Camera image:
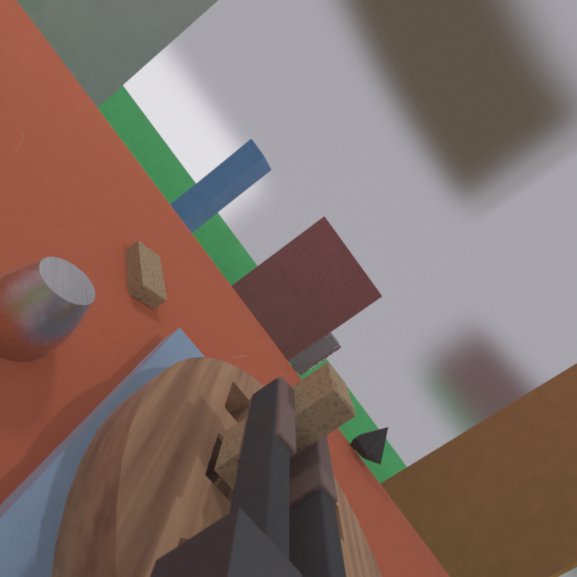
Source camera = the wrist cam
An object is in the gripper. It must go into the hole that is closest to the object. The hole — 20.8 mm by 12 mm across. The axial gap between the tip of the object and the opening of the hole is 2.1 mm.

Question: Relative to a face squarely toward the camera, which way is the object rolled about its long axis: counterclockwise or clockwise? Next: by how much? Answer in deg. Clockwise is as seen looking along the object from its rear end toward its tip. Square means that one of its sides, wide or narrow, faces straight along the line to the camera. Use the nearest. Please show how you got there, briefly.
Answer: Across its tip, its midline runs from (219, 452) to (237, 471)
Square to the camera, that would run from (222, 448) to (235, 475)
So it's rolled about 28° counterclockwise
So: 28° counterclockwise

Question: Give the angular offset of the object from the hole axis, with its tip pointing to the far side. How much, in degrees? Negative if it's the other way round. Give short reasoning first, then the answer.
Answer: If it were straight, the object would be seen about 60° from end-on
It's seen about 60° from end-on
Its rear end leans 60 - 60 = 0°
So: 0

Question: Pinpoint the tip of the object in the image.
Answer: (228, 461)

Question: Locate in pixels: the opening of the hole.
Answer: (224, 464)

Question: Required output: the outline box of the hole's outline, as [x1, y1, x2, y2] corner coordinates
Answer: [207, 435, 238, 498]

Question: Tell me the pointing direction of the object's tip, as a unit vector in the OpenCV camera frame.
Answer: [-0.80, 0.58, 0.13]

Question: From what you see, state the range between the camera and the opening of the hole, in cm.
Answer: 14.5 cm

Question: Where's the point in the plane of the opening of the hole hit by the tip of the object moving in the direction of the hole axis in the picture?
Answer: (224, 464)
